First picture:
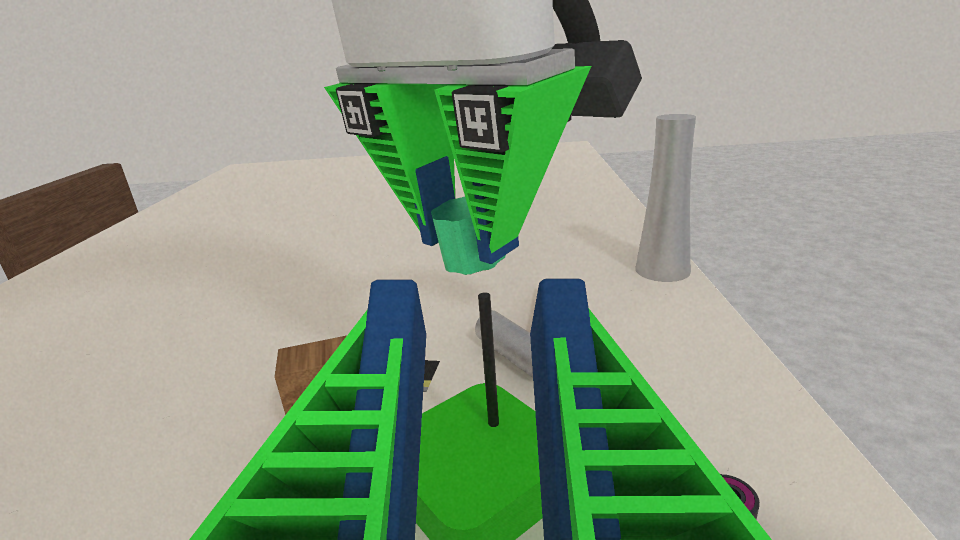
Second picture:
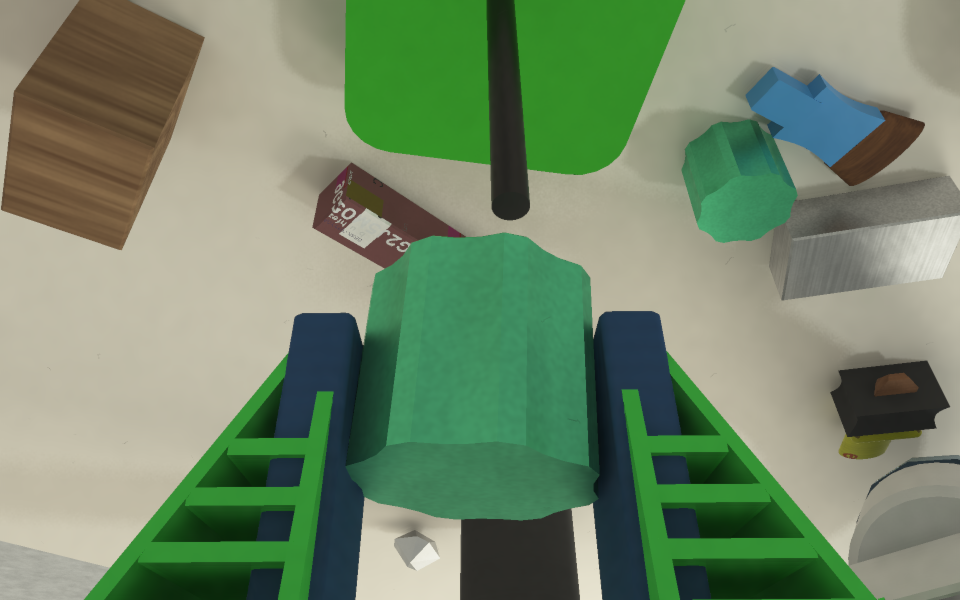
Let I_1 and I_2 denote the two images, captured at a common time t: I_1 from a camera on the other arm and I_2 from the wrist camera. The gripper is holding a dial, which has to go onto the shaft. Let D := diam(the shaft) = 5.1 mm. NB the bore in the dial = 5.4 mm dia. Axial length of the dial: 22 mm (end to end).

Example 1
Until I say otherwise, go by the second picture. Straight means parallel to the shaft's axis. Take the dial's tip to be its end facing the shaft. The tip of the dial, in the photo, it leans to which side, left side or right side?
right
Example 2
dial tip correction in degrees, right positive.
-3
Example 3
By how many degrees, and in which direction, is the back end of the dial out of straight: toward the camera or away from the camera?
6°, away from the camera
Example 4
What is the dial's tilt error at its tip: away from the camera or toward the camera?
The tip is off by 6° toward the camera.
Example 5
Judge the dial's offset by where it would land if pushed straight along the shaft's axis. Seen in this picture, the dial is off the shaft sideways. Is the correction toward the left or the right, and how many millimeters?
Toward the right, 4 mm
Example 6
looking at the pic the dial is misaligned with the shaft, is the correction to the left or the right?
to the right
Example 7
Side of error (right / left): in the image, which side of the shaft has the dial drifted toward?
Left
